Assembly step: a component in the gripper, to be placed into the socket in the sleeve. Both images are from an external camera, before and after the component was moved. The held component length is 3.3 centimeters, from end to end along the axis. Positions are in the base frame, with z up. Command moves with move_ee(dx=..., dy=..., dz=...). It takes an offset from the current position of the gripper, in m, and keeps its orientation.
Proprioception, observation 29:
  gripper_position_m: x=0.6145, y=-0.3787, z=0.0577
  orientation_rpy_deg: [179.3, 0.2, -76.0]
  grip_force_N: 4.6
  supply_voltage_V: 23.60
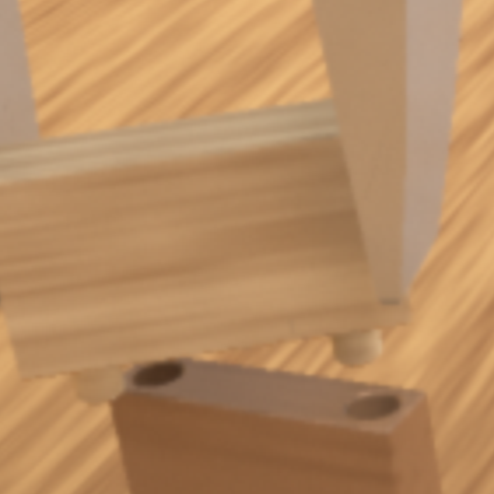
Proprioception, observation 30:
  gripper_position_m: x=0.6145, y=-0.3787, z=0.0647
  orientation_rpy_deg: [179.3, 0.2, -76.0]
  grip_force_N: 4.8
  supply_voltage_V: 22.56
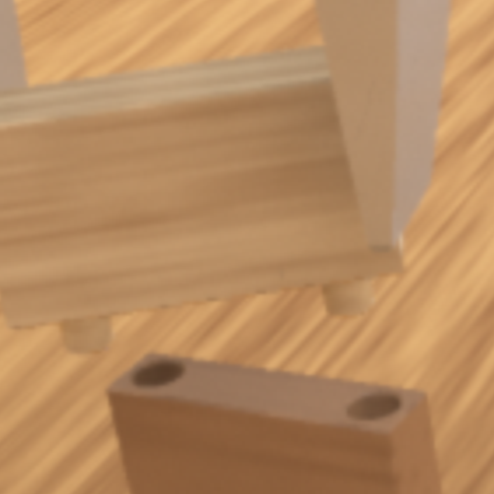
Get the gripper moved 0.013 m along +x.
move_ee(dx=0.0130, dy=0.0000, dz=0.0000)

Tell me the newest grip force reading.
4.8 N
